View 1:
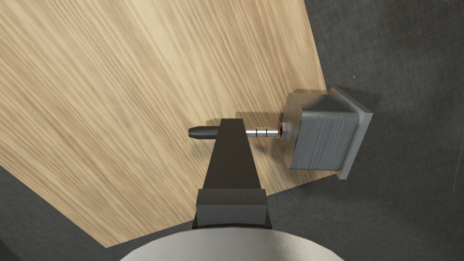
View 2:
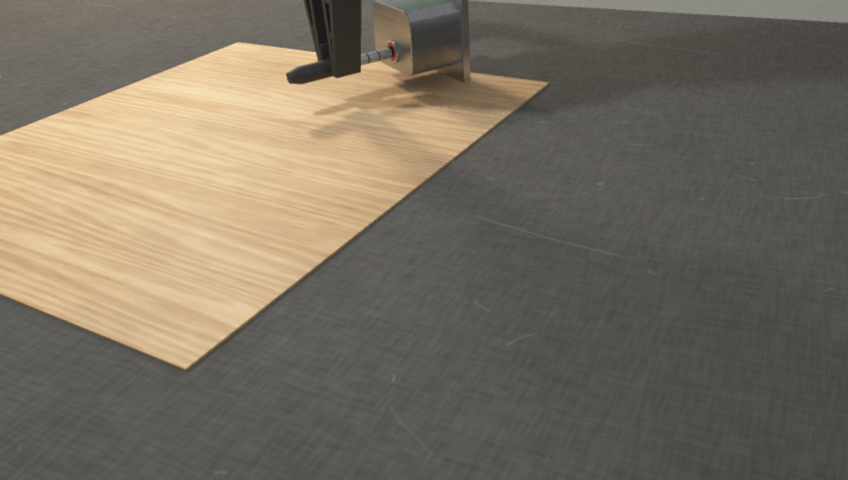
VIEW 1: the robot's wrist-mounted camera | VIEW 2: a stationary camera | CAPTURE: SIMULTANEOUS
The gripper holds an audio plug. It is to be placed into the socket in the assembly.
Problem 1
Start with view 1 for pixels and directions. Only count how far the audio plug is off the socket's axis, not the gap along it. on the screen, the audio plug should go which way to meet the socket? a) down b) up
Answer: b
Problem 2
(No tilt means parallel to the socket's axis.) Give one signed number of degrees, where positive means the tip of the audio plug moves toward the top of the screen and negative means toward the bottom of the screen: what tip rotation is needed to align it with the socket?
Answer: -2
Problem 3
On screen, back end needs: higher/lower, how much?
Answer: Higher, 2°
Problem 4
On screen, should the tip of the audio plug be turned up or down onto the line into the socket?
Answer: down
